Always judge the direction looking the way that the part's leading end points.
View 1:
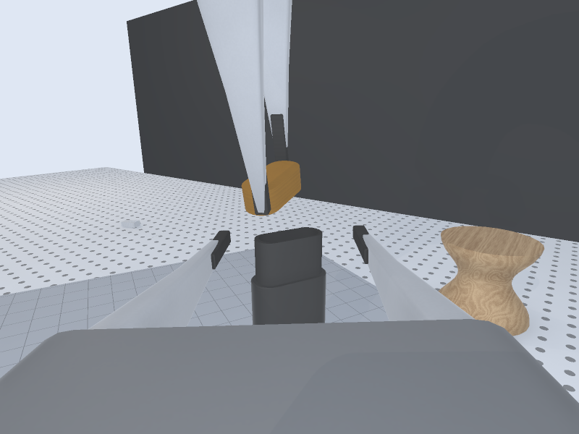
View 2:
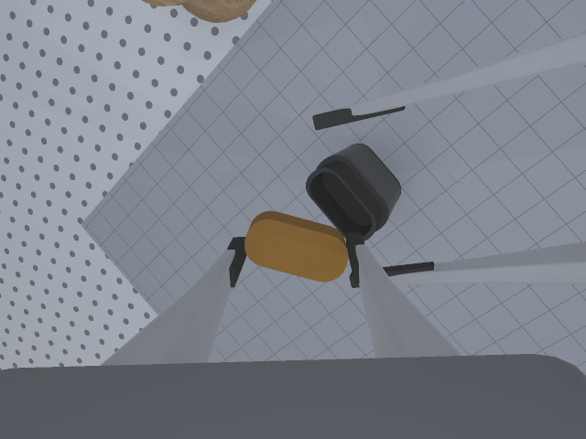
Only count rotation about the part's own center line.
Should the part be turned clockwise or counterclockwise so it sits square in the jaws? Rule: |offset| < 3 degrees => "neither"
counterclockwise
